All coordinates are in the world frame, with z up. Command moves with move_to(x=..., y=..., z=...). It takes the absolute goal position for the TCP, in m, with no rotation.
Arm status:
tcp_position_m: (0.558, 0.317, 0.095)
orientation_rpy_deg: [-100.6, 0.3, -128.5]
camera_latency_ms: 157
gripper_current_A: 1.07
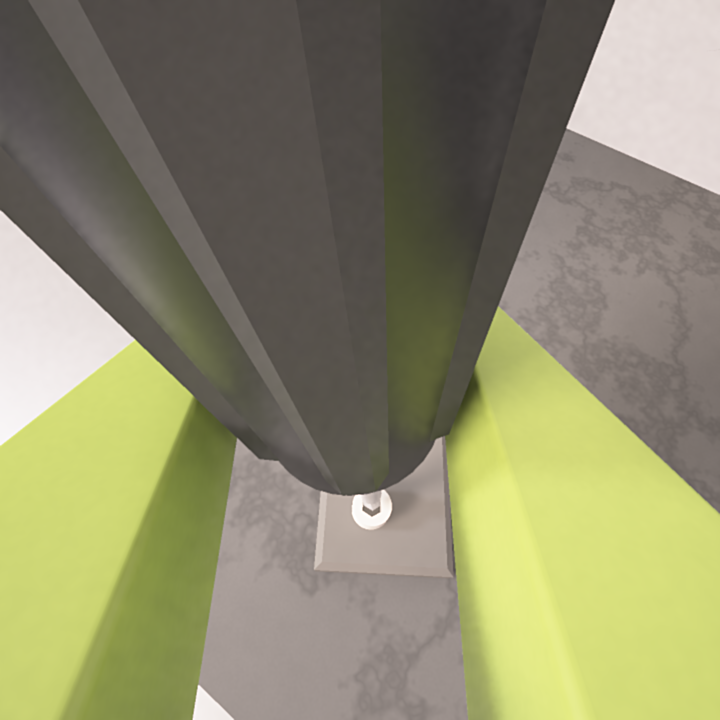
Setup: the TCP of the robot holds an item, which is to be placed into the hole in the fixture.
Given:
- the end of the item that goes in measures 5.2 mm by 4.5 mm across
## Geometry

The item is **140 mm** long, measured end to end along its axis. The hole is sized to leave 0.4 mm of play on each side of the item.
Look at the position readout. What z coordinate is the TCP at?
0.095 m
